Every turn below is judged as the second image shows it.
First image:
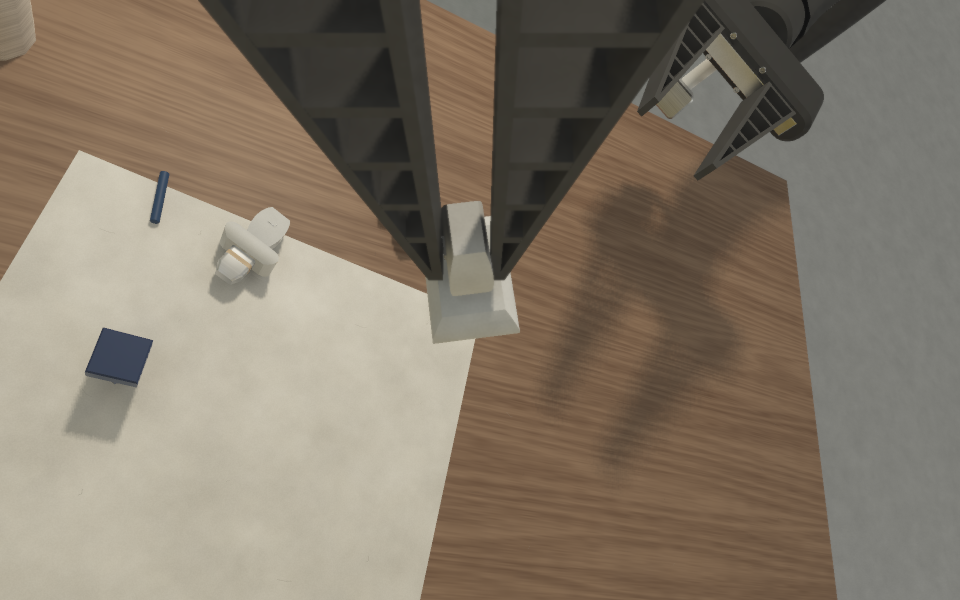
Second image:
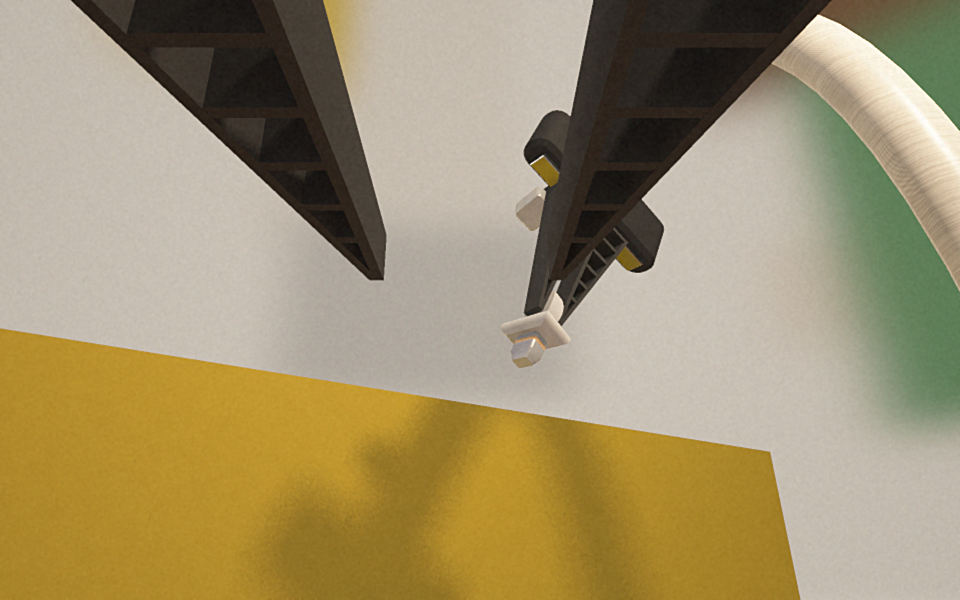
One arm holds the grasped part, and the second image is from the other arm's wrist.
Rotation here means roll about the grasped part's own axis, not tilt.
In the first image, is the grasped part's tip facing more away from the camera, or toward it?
away
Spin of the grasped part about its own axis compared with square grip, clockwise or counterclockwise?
clockwise
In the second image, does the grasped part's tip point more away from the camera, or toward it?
toward
